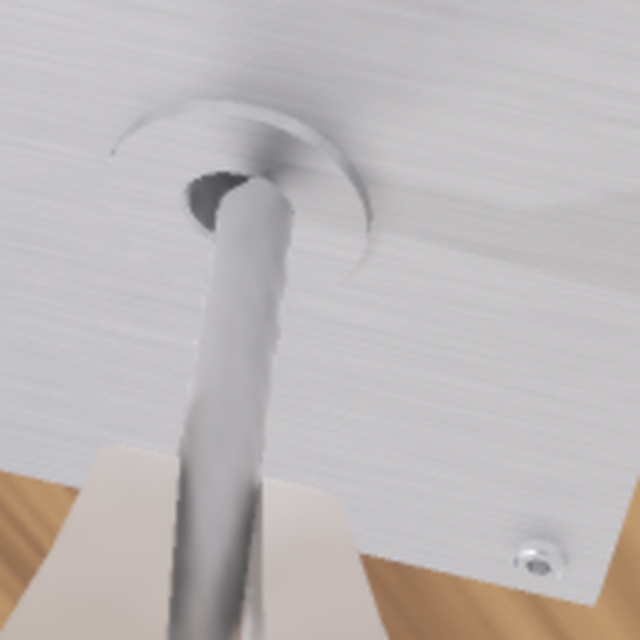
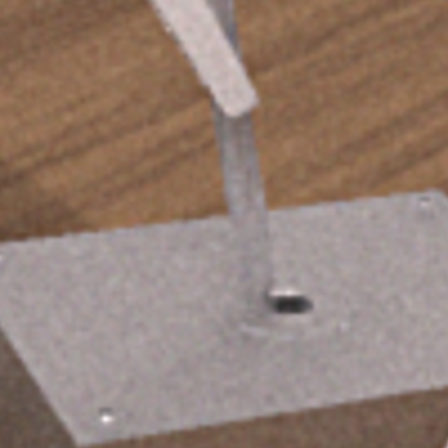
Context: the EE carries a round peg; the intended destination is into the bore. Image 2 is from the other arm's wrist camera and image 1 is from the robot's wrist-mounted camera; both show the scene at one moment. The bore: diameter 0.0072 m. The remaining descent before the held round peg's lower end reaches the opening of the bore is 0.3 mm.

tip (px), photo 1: (260, 185)
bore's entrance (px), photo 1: (234, 211)
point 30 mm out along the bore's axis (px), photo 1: (132, 535)
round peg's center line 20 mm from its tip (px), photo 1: (232, 372)
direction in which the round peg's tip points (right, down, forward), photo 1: [0.13, -0.70, 0.71]
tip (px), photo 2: (261, 298)
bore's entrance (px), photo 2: (289, 302)
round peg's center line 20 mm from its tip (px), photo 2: (240, 171)
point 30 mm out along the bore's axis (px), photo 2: (297, 110)
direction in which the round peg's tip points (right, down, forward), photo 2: [0.10, 0.91, 0.41]
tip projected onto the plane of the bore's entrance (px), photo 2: (261, 300)
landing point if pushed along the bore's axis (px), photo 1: (261, 182)
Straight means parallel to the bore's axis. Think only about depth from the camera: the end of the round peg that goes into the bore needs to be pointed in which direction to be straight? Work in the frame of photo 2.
Away from the camera
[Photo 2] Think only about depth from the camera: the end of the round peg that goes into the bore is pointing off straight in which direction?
Toward the camera
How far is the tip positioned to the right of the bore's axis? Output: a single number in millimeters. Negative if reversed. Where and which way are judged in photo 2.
-3.9
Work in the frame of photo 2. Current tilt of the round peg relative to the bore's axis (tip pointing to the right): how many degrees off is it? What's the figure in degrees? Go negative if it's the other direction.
11
